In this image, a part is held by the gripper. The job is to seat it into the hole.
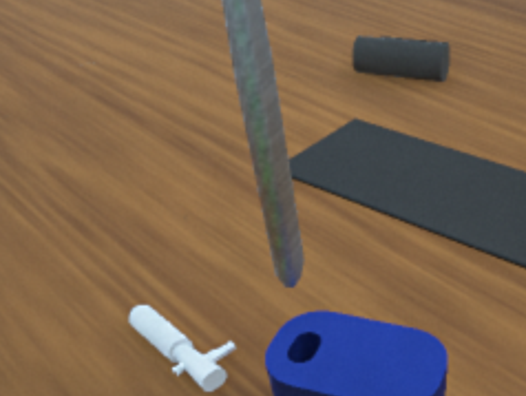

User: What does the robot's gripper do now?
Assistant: It's lined up and straight, so push it straight in.
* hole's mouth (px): (304, 347)
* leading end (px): (292, 280)
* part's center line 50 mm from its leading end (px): (248, 38)
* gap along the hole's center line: 21 mm
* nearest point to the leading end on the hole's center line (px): (292, 280)
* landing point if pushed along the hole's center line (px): (304, 347)
